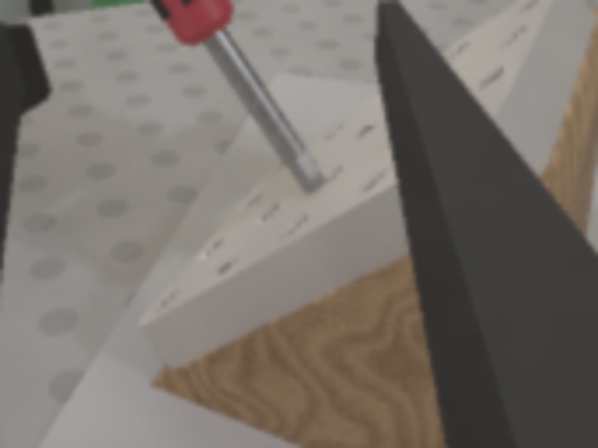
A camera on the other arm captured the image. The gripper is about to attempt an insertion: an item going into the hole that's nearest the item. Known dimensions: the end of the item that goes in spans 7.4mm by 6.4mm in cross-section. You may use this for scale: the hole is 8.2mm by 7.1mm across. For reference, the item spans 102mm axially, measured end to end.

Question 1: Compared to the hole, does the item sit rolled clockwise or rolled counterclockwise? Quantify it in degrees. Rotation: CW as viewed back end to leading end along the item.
Unclear from this view: probably between 35° clockwise and 23° counterclockwise. A closer look or another angle would help.
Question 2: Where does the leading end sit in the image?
[316, 187]
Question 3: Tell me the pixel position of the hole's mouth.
[333, 174]
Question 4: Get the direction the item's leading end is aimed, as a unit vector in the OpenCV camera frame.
[0.56, 0.83, 0.03]
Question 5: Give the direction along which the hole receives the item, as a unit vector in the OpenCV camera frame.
[0.63, 0.78, -0.04]
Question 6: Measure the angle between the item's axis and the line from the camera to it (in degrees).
76°
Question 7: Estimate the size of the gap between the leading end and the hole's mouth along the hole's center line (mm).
1.2 mm
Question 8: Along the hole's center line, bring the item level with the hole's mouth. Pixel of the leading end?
[319, 191]
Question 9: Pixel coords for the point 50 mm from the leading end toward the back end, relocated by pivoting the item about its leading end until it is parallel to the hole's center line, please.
[196, 39]
